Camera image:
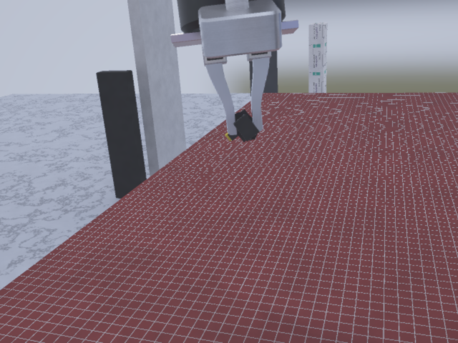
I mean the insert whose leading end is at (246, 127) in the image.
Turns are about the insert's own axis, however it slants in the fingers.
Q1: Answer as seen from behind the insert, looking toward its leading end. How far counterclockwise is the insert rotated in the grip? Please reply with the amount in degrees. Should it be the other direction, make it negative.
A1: -31.9
